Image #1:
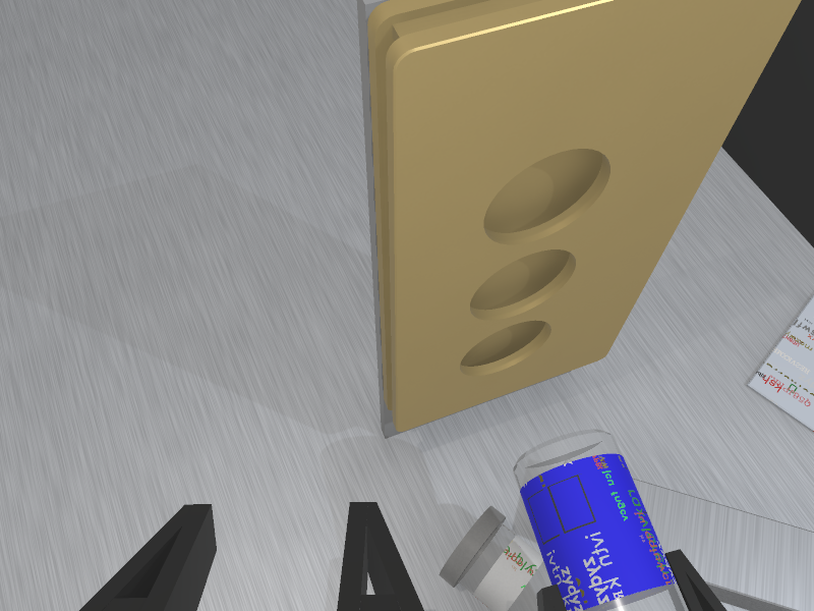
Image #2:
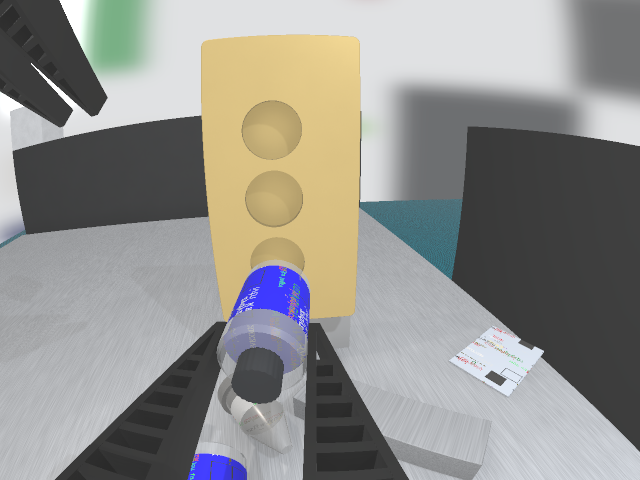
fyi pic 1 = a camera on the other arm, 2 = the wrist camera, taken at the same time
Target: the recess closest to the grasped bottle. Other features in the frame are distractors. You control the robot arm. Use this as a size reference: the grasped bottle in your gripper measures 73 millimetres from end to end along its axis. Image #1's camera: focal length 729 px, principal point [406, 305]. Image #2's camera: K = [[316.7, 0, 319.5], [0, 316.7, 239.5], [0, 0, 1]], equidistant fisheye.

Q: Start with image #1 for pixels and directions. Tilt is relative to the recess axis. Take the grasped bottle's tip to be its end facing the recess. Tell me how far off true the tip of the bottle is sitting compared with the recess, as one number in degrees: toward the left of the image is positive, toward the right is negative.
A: -6°
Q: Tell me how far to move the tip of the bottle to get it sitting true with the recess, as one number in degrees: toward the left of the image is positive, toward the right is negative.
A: 6°
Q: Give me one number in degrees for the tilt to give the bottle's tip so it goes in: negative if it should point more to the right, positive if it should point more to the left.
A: +6°
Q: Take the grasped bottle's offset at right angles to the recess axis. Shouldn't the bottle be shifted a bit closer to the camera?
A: No
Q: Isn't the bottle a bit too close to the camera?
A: Yes
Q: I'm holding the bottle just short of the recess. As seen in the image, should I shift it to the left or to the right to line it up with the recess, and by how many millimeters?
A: To the left, 1.4 mm
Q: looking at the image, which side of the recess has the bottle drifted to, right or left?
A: right
